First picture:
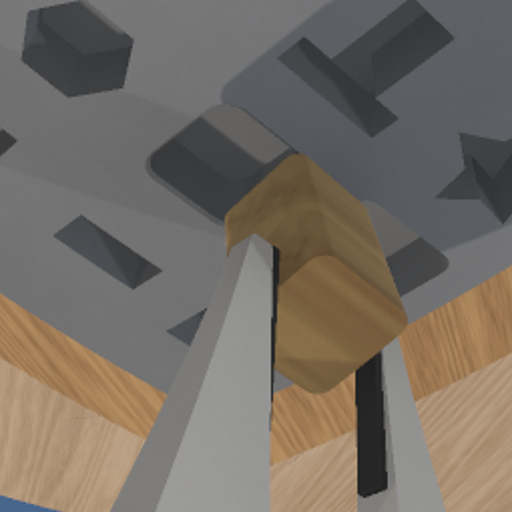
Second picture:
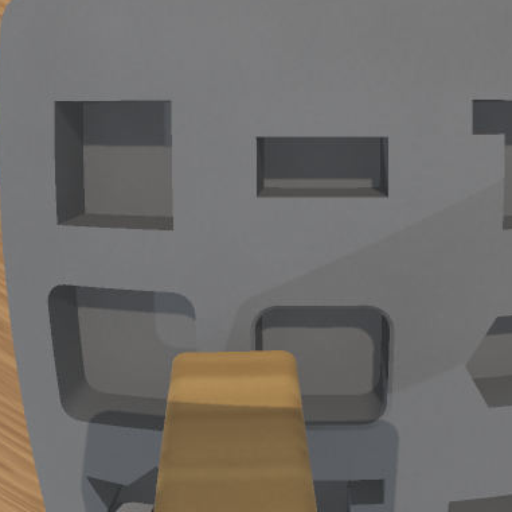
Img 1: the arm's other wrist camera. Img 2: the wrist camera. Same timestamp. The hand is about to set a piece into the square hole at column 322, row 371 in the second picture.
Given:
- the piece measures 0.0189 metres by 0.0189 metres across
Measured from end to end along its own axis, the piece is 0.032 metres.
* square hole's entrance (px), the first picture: (228, 170)
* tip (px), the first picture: (296, 217)
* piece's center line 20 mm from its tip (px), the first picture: (310, 281)
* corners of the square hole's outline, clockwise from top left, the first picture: (139, 165), (226, 99), (319, 172), (230, 231)
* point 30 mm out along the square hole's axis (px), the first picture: (212, 308)
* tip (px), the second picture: (237, 396)
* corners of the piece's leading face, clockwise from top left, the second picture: (170, 352), (296, 349), (296, 432), (184, 435)
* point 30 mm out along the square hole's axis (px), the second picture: (323, 477)
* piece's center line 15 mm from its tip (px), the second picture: (237, 467)
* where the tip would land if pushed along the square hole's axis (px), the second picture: (239, 386)
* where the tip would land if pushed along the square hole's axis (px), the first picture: (297, 203)
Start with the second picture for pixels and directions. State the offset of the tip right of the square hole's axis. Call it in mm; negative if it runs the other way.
-13
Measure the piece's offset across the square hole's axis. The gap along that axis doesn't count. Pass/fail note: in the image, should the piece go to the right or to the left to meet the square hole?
To the right
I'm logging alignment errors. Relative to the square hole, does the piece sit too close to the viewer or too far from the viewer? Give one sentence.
It sits too far from the viewer.
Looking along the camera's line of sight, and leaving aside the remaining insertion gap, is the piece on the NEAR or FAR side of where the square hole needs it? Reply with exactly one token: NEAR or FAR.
FAR
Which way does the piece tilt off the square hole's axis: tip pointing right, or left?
left
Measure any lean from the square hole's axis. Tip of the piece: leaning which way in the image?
Left
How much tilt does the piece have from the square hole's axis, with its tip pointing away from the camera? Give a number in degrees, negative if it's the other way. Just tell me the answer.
-15
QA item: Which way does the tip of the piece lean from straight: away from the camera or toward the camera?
The tip leans 15° toward the camera.
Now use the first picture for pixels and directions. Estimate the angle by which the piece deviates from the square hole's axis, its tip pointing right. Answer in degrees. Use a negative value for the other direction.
-6
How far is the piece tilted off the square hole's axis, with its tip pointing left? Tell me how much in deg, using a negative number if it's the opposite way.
6
